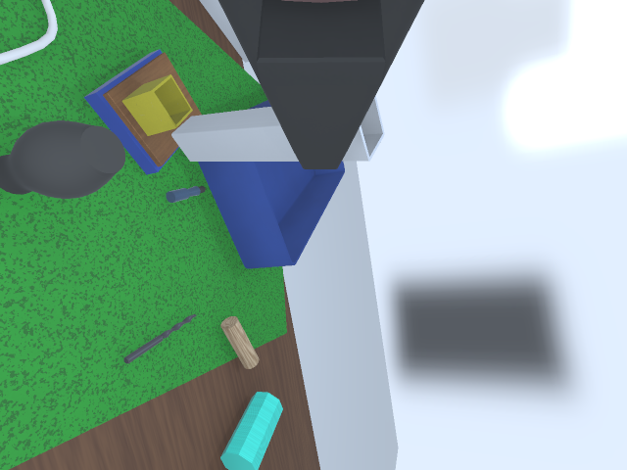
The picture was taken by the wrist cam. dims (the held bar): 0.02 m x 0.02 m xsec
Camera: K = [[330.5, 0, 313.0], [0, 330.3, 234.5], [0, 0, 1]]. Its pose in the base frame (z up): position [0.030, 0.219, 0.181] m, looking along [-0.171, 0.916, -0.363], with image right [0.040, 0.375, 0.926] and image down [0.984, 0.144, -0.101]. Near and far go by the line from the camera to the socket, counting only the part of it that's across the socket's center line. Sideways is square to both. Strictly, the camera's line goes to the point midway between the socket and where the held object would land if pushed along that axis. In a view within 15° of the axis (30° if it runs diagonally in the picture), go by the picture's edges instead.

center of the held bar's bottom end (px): (191, 139)
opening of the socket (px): (173, 101)
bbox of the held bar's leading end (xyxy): [170, 115, 210, 162]
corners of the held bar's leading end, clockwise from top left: (170, 134), (192, 115), (210, 143), (191, 162)
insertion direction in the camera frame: [-0.93, 0.10, 0.36]
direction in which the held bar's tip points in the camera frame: [-0.83, -0.12, 0.54]
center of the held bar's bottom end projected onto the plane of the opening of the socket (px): (181, 141)
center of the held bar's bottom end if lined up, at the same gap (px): (184, 97)
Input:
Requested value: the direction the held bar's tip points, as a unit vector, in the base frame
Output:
[-0.24, 0.17, -0.96]
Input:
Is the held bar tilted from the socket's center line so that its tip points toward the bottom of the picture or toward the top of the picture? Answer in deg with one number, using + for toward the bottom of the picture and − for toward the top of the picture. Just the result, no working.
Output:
-5
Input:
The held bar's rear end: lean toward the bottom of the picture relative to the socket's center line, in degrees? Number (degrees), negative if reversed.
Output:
5
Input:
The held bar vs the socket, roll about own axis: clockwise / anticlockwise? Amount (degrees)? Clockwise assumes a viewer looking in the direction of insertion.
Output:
anticlockwise, 2°
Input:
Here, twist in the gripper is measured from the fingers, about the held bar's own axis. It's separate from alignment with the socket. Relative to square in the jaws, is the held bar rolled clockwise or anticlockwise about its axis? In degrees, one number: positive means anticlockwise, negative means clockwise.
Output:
-24
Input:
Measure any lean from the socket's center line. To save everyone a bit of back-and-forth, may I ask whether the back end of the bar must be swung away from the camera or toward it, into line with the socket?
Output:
Away
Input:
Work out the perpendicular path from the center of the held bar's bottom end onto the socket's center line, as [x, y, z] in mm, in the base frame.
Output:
[-23.3, -7.3, 0.0]
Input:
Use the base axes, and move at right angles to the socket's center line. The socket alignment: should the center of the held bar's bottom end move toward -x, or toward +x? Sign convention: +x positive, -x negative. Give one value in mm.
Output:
-23
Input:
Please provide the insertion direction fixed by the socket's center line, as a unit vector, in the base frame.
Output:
[0.00, 0.00, -1.00]
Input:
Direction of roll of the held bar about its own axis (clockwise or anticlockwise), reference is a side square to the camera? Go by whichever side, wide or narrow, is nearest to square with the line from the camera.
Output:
anticlockwise
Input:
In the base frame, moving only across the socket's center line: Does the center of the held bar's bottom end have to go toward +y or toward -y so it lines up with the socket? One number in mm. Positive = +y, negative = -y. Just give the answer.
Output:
-7
